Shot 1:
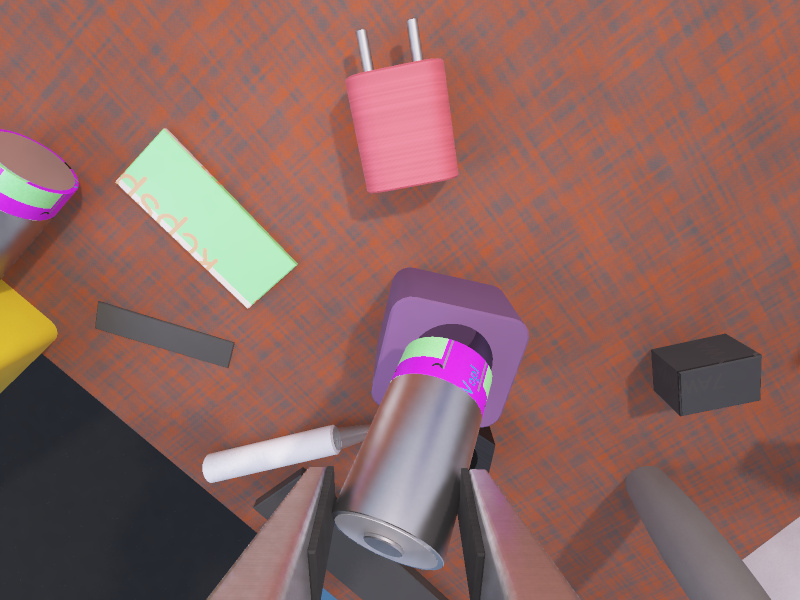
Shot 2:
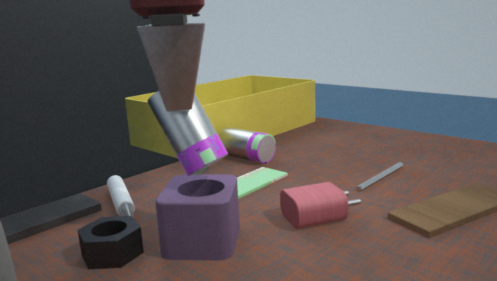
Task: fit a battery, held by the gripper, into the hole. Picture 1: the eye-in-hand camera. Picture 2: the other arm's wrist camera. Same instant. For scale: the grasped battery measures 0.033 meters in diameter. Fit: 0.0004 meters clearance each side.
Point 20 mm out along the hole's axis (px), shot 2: (199, 161)
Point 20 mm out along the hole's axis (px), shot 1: (456, 389)
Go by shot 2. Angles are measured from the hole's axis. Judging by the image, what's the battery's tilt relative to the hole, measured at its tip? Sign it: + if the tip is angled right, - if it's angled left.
24°
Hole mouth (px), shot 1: (450, 362)
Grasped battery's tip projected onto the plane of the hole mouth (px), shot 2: (209, 185)
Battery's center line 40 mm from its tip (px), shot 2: (181, 116)
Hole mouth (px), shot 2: (201, 187)
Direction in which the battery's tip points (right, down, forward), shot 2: [0.48, 0.87, -0.05]
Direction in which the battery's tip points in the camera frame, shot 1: [0.35, -0.67, 0.66]
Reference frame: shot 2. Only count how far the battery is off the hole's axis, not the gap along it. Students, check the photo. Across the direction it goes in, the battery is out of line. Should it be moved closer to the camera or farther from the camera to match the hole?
Closer
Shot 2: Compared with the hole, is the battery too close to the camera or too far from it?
Too far
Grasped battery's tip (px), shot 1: (446, 367)
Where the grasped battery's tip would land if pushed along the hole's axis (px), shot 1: (443, 348)
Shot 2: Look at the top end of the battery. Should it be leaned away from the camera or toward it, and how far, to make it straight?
Toward the camera, 22 degrees
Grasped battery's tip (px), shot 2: (208, 165)
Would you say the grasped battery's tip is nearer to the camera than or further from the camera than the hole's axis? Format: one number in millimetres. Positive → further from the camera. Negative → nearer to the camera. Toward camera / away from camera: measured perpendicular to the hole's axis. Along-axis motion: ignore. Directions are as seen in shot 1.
-7
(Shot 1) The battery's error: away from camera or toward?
Toward the camera.
